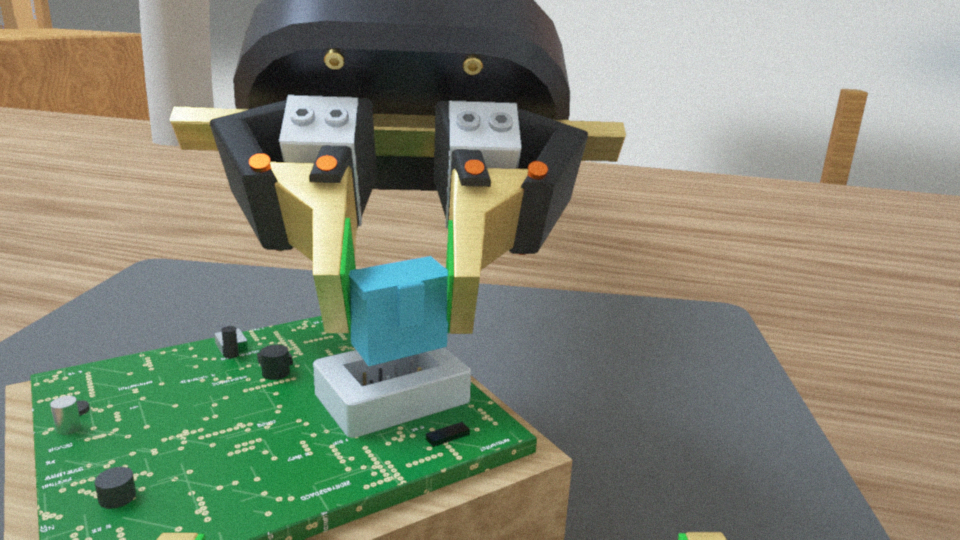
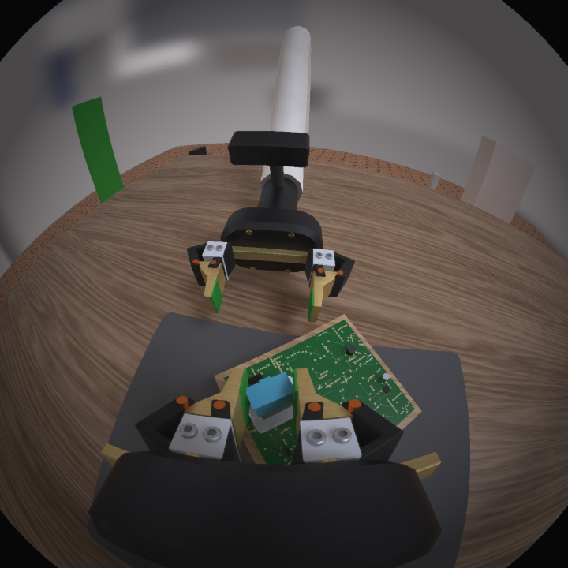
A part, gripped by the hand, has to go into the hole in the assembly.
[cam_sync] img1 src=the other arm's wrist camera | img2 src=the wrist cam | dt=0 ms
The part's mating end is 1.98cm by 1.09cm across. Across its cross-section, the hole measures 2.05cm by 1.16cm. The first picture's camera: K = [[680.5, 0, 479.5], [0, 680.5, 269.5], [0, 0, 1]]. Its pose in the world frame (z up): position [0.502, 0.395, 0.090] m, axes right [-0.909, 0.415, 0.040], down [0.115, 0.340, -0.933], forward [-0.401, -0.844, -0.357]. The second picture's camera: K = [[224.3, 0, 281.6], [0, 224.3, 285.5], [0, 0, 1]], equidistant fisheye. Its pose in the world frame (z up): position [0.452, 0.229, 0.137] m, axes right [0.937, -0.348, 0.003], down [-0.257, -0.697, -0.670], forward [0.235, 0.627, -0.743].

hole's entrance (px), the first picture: (392, 365)
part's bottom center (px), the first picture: (399, 346)
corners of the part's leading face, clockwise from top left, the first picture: (351, 344), (426, 327), (447, 347), (368, 367)
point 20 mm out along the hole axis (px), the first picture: (391, 287)
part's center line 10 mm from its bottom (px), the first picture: (399, 308)
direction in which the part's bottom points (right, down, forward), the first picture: [-0.05, 0.91, 0.41]
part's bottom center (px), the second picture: (271, 401)
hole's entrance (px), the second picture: (275, 403)
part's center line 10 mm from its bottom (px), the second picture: (270, 396)
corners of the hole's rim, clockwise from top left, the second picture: (253, 402), (286, 386), (296, 403), (263, 420)
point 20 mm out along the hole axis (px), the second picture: (274, 394)
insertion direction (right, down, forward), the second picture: [0.00, 0.67, 0.74]
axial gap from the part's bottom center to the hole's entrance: 5.0 mm
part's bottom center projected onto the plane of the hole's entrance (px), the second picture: (271, 403)
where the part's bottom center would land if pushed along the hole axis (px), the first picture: (399, 364)
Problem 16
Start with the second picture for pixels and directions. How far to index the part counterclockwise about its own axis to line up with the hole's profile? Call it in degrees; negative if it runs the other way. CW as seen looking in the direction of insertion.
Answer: 2
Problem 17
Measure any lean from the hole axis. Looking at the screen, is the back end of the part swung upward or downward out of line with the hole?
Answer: upward
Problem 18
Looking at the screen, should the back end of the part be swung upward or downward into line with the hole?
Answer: downward
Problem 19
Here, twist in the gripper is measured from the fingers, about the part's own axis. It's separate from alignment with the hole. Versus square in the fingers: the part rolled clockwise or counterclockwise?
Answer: counterclockwise
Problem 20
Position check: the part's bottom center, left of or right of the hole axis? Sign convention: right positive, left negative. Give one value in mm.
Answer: -1.7
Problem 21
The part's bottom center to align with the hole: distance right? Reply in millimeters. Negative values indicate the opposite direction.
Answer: 1.7
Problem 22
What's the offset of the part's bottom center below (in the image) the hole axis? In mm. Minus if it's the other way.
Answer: 0.0
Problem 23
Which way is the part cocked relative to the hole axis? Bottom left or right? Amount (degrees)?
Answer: 0 degrees
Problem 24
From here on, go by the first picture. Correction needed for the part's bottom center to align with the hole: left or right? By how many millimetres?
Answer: 1.7 mm left
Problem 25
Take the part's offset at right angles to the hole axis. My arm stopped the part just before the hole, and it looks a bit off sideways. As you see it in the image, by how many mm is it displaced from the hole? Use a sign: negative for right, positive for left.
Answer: -1.7 mm
